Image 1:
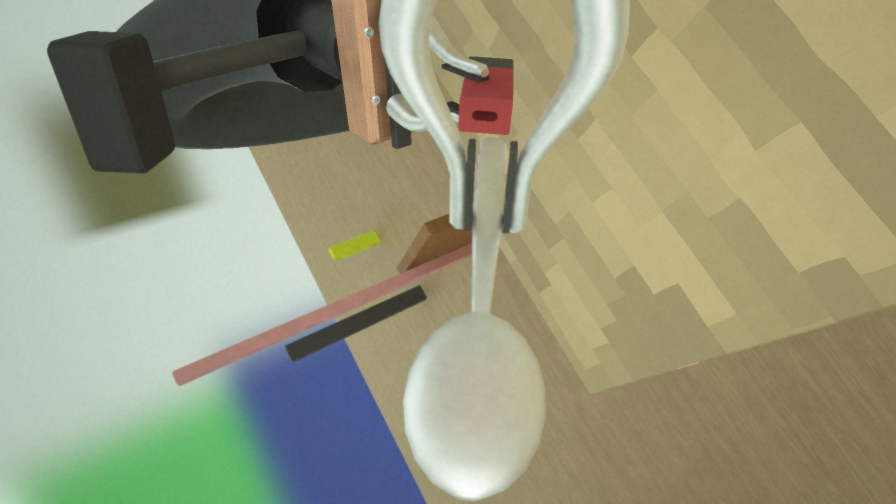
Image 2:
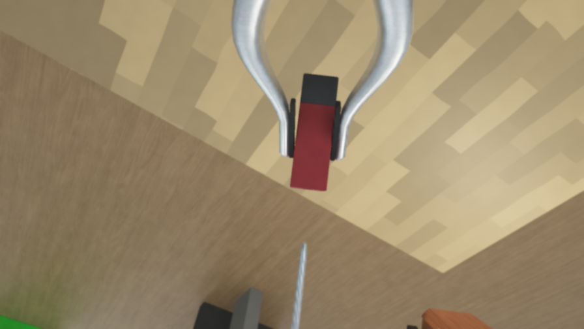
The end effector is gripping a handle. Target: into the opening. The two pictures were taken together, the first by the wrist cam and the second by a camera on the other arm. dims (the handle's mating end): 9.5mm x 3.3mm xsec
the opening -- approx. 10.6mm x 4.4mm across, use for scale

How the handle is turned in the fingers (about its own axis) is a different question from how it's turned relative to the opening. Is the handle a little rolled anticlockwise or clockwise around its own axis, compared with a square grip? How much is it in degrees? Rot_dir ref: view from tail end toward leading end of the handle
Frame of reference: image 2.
0°

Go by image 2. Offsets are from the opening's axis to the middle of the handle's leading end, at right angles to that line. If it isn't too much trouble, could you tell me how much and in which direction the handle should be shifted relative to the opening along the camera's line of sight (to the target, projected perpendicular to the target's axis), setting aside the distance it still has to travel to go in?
4.2 mm toward the camera

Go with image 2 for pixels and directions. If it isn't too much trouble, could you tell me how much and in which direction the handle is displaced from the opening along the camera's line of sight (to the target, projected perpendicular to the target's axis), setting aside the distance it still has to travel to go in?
4.2 mm away from the camera

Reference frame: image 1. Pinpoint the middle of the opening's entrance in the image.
[484, 116]

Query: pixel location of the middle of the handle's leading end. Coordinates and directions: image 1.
[493, 140]

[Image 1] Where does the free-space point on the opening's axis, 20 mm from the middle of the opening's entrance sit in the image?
[482, 138]

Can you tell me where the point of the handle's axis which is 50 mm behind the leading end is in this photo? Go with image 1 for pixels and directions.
[487, 219]

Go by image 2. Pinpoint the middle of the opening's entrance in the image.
[307, 189]

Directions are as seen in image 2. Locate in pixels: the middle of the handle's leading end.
[304, 242]

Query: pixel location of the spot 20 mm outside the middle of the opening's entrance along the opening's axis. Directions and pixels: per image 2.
[302, 234]

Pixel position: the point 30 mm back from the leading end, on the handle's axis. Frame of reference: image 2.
[296, 311]

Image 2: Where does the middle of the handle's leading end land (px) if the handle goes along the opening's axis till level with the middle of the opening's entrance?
[310, 189]

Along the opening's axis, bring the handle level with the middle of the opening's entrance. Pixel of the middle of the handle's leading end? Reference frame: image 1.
[495, 112]
